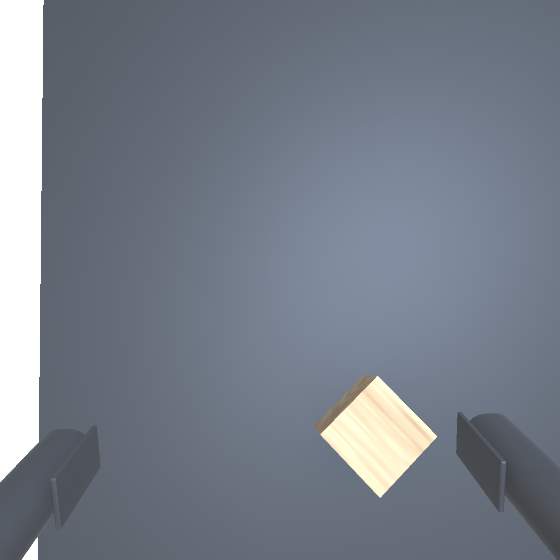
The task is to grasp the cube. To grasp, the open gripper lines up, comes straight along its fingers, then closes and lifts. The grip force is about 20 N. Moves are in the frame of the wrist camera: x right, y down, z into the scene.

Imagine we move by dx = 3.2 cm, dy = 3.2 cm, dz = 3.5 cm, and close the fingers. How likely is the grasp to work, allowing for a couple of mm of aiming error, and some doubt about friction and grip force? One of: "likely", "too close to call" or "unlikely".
unlikely

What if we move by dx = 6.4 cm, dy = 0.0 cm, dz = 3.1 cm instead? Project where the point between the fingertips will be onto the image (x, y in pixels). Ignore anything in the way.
(472, 408)

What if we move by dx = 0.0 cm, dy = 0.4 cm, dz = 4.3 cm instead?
(278, 410)

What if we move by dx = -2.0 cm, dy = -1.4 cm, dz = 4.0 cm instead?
(220, 360)

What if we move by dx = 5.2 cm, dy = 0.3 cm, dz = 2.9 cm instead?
(438, 420)

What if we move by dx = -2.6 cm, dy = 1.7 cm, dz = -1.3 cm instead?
(168, 529)
